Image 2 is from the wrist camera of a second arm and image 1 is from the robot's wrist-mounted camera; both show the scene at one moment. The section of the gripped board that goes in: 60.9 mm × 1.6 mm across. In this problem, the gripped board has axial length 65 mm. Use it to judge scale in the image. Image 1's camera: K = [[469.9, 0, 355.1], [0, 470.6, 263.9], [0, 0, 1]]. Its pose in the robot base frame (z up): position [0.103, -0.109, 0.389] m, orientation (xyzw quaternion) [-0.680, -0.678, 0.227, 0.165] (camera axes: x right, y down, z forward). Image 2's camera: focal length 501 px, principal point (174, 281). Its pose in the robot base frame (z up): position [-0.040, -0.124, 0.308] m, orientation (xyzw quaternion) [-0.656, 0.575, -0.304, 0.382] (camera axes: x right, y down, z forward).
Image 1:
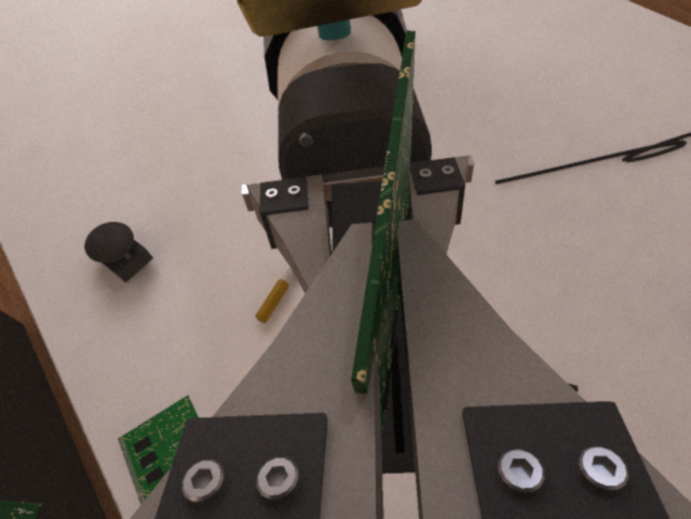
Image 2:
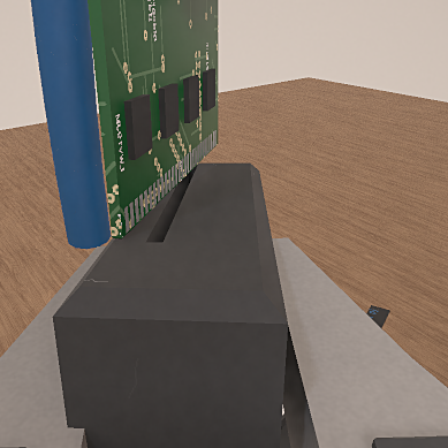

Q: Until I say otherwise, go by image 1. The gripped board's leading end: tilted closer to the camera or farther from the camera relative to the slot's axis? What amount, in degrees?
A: closer, 4 deg

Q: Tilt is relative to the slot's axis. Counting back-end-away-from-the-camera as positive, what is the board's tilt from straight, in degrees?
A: 4 degrees

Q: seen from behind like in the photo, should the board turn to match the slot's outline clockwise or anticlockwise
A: anticlockwise

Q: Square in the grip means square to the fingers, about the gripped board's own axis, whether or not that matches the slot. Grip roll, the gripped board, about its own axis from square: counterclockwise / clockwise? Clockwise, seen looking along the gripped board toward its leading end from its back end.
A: clockwise

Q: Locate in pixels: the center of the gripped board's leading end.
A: (392, 327)

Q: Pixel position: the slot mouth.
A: (392, 329)

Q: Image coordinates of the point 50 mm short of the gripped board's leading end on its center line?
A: (390, 224)

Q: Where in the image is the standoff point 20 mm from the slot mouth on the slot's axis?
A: (392, 306)

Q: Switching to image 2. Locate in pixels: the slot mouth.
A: (179, 192)

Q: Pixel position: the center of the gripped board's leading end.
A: (179, 179)

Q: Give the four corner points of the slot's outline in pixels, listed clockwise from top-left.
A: (188, 164), (198, 164), (163, 241), (145, 241)

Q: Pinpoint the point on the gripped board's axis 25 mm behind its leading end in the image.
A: (174, 32)

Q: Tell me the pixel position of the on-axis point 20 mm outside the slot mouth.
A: (176, 79)

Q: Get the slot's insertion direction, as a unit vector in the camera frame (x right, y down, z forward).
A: [0.03, 0.92, 0.39]

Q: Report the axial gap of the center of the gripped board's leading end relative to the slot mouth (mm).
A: 2.4 mm

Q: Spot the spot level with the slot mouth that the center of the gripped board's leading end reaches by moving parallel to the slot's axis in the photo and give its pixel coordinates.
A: (179, 192)

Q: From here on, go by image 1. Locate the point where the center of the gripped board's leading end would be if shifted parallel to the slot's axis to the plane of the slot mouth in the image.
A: (392, 329)

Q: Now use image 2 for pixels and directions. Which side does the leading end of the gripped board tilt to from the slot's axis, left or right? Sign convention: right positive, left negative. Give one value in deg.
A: 1

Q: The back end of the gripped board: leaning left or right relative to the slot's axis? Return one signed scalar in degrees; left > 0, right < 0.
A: 1

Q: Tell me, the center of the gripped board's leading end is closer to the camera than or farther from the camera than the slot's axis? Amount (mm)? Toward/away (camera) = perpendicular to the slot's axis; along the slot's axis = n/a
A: 0.0 mm

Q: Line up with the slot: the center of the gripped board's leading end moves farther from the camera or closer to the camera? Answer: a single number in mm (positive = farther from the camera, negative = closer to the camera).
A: 0.0
